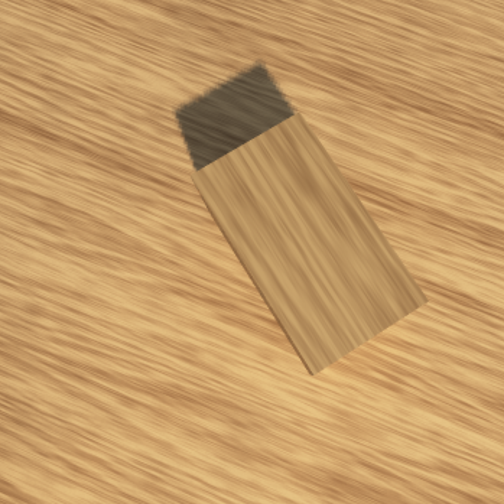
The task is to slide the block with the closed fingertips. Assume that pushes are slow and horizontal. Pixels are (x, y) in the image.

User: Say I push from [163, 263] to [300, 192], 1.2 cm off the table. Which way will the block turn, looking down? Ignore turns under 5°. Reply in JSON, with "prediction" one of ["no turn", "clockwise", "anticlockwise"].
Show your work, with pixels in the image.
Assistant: In the image, it goes mostly right.
The center of mass is at [305, 252]. Projected to the push's height, it's at [304, 258].
The push's line passes above the center of mass.
Pushing right, above the center of mass, turns it clockwise.
Answer: {"prediction": "clockwise"}
